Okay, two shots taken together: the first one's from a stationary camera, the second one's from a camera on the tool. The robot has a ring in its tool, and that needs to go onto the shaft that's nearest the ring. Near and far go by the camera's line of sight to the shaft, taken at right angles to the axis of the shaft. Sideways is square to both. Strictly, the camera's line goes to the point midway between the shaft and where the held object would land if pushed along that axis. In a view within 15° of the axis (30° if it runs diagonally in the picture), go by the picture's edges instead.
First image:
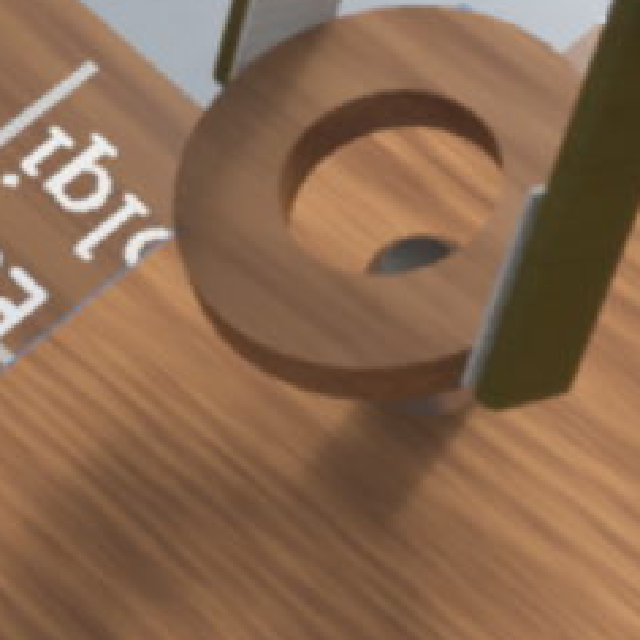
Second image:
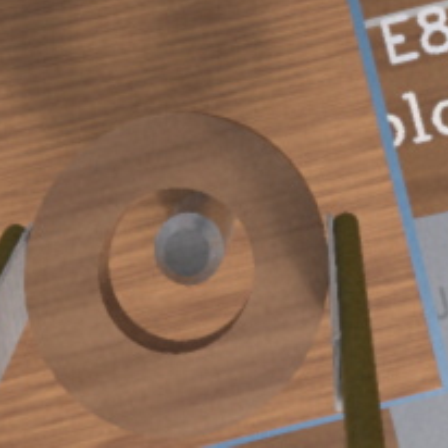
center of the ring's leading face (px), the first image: (399, 218)
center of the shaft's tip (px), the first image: (418, 265)
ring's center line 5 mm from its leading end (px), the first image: (392, 188)
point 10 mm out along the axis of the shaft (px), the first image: (410, 203)
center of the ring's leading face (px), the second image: (183, 260)
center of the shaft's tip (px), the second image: (186, 252)
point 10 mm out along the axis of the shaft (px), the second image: (176, 271)
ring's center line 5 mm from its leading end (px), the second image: (177, 267)
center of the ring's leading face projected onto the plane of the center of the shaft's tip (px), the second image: (191, 245)
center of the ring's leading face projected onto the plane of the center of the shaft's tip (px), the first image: (406, 266)

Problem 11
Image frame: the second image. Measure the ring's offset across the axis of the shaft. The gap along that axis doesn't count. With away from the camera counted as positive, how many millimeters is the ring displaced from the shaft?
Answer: -1.2 mm

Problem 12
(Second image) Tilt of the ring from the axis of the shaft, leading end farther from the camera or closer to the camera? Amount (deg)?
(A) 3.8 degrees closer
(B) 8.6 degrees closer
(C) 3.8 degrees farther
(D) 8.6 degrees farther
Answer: C

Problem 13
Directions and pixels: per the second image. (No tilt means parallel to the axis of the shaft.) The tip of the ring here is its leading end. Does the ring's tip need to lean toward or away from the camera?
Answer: It needs to lean toward the camera.
